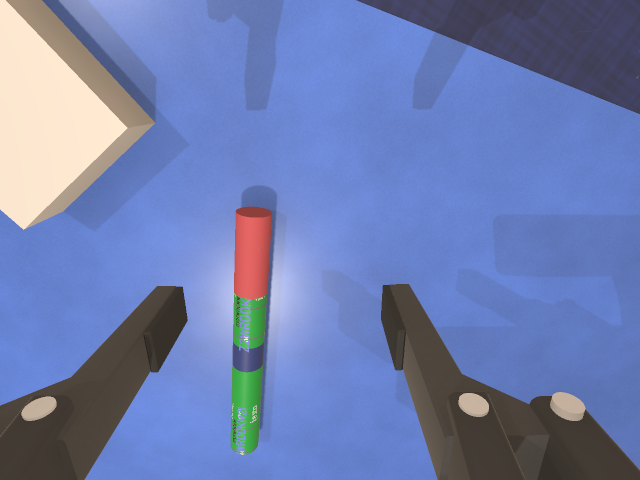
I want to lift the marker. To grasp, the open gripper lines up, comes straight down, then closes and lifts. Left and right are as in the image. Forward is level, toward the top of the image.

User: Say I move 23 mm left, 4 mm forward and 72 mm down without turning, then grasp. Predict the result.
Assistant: It's held firmly, and lifts cleanly.
